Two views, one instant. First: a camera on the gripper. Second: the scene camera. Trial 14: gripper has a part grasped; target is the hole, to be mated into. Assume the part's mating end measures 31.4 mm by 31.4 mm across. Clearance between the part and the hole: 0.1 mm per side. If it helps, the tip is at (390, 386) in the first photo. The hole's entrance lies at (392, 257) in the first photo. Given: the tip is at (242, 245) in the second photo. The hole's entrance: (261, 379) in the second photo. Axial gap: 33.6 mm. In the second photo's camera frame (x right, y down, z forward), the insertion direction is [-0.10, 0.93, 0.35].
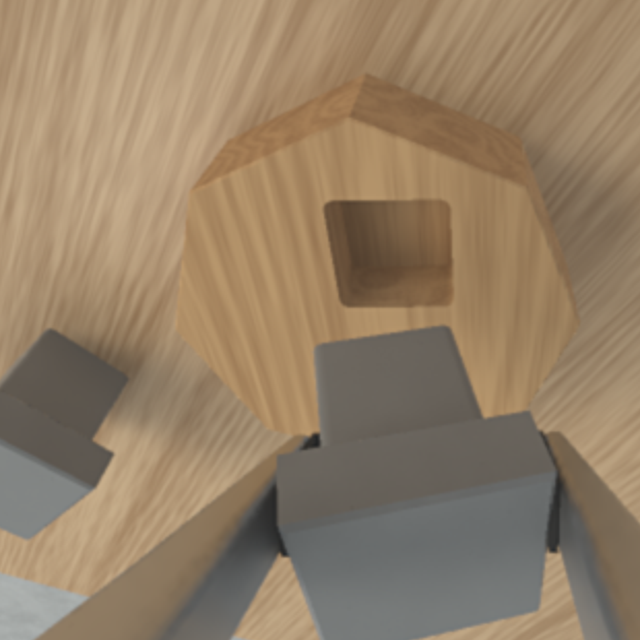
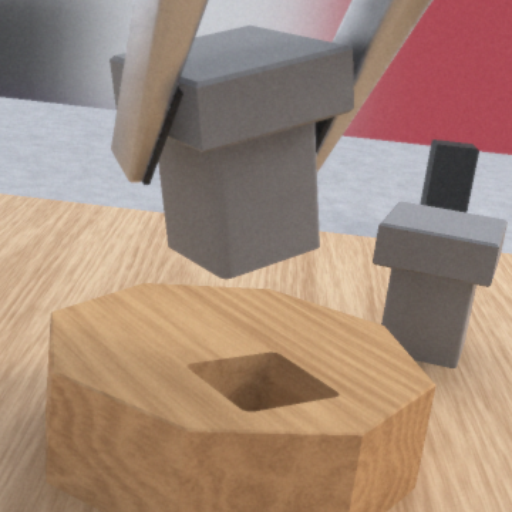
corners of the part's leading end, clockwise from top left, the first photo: (311, 344), (452, 323), (456, 421), (334, 443)
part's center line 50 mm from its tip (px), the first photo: (428, 565)
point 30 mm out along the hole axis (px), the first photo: (380, 325)
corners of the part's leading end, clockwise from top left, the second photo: (164, 244), (258, 215), (323, 246), (224, 281)
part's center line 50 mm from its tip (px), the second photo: (227, 62)
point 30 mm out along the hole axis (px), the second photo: (276, 275)
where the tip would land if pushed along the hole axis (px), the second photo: (228, 358)
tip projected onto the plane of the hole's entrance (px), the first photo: (400, 306)

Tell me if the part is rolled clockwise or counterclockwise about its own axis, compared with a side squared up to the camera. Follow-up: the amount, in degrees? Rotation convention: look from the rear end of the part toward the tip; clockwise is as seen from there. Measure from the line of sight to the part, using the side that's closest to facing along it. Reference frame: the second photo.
counterclockwise, 31.4 degrees

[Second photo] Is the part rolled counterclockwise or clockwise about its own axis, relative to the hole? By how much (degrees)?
0.0 degrees

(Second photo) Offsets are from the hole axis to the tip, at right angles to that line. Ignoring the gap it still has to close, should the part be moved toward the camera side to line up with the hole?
Yes

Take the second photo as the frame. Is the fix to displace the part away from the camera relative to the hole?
No

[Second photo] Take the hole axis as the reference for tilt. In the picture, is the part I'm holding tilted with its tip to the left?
No

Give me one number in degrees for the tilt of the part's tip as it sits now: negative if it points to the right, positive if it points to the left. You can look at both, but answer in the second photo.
-10.5°

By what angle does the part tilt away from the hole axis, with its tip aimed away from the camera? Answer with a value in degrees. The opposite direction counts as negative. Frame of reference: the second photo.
7.9

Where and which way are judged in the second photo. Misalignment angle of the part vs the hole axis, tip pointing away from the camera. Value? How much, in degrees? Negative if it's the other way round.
7.9
